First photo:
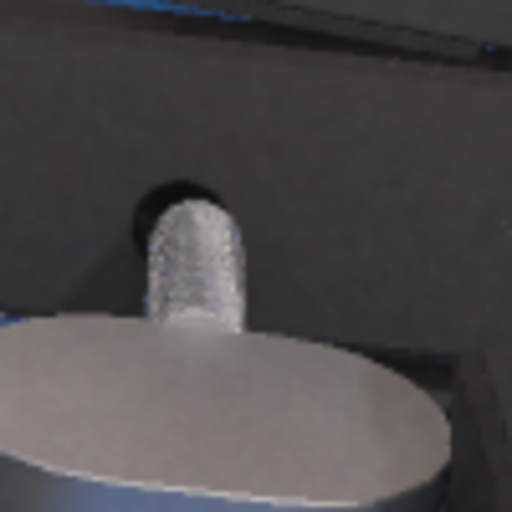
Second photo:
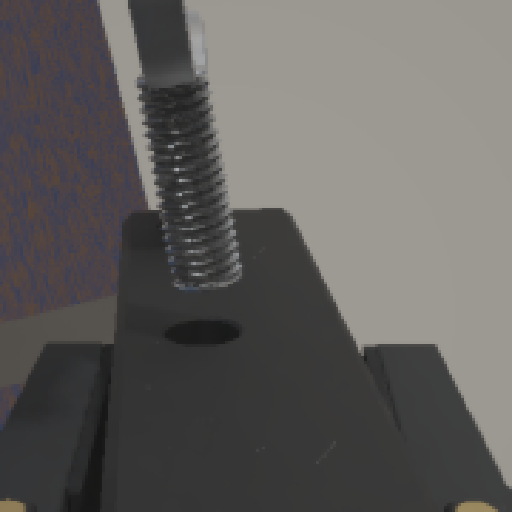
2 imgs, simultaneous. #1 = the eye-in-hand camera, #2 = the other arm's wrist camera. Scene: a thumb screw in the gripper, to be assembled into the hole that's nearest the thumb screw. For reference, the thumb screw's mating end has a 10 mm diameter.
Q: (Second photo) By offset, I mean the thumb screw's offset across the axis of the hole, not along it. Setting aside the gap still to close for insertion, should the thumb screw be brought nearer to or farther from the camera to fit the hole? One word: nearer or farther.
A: farther
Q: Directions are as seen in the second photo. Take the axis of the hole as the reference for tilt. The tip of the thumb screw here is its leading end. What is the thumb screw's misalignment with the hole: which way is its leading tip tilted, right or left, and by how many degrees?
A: Right, 9 degrees
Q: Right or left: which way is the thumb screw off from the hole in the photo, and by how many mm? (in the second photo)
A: Right, 0.9 mm
